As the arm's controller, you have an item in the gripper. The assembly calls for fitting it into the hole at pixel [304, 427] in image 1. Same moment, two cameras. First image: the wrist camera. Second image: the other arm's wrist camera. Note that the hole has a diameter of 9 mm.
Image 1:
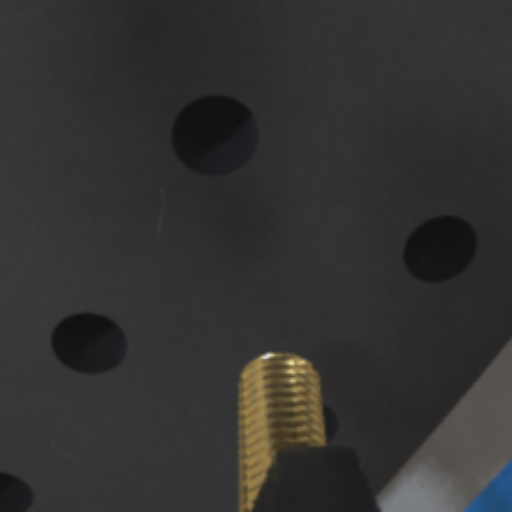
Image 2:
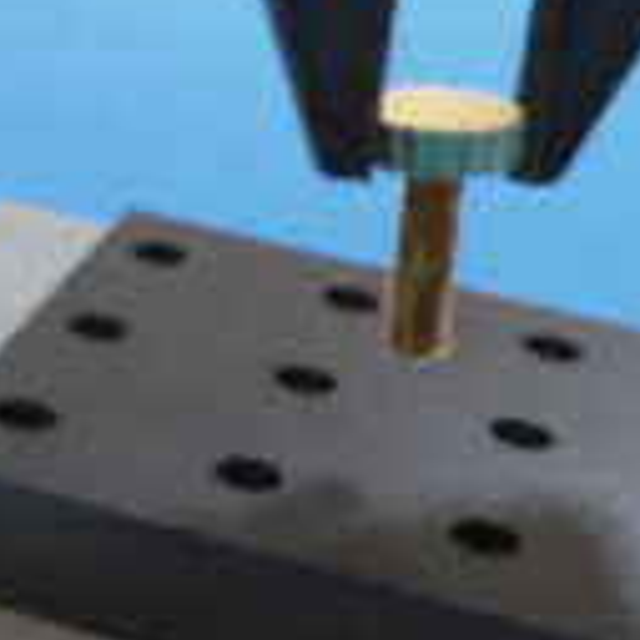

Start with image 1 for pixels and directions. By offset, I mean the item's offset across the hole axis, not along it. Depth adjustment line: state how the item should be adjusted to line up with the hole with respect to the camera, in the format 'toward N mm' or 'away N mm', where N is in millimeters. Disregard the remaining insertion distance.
away 21.2 mm
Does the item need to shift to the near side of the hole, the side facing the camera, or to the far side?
far
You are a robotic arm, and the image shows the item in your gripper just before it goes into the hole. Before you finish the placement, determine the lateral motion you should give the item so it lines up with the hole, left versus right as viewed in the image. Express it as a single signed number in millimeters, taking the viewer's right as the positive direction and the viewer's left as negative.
+1.5 mm
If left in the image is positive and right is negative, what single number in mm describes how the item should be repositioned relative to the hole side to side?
-1.5 mm
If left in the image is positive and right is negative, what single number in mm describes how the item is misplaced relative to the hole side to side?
+1.5 mm
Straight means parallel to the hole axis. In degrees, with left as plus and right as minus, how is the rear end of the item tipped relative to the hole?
+6°
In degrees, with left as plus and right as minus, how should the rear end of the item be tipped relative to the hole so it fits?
-6°
